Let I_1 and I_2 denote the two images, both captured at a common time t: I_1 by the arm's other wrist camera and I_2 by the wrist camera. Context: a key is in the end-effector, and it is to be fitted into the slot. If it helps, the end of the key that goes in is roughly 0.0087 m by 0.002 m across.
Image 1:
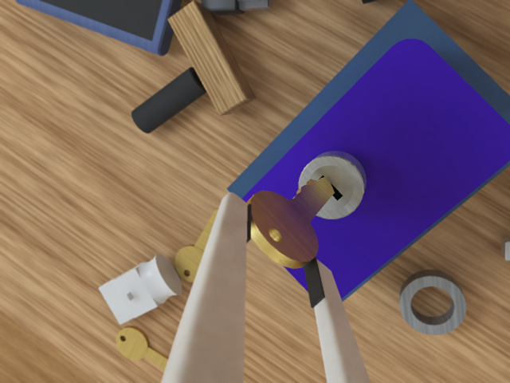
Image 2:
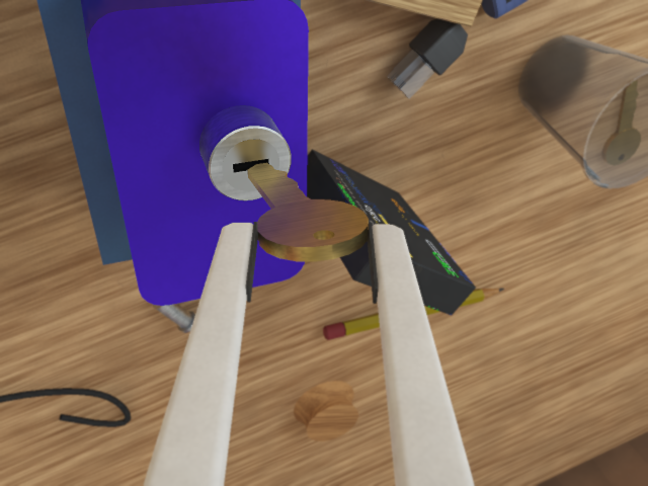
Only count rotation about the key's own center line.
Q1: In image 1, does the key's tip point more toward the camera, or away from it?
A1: Away

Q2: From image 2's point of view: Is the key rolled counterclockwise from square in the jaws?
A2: Yes

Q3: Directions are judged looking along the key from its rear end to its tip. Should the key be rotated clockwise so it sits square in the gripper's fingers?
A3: Yes
